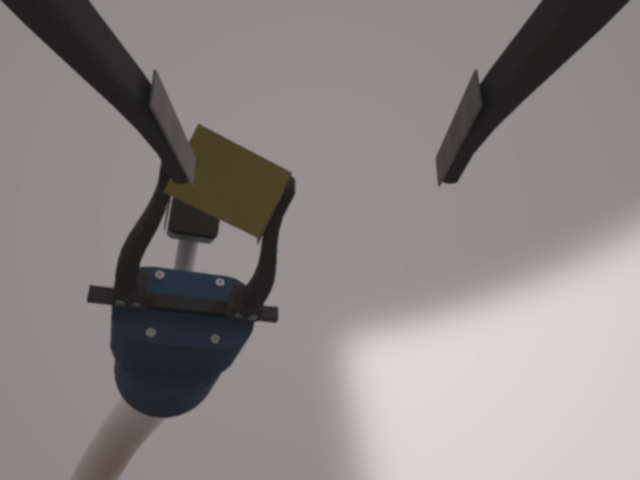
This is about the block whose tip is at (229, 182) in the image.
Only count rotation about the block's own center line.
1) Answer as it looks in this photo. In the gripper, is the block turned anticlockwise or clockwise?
Clockwise

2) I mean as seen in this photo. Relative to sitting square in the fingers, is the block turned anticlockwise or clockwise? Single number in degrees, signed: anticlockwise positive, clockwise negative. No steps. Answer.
-17

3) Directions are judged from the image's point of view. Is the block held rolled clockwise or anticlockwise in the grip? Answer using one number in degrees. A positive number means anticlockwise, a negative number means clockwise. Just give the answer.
-17

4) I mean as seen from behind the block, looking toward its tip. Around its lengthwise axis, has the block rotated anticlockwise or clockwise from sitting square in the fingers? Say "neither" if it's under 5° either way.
Anticlockwise

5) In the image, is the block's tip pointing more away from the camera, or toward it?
Toward
